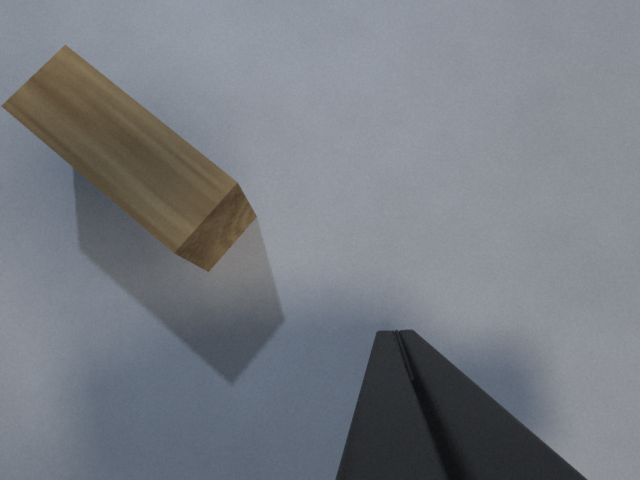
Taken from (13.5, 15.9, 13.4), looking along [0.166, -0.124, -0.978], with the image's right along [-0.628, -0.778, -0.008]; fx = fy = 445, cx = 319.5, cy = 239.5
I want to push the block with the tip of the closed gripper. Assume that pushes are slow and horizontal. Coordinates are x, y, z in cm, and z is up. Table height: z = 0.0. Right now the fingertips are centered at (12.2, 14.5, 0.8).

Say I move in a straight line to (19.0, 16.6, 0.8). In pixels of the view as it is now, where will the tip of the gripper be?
(187, 200)

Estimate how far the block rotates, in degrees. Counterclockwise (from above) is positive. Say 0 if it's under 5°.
0
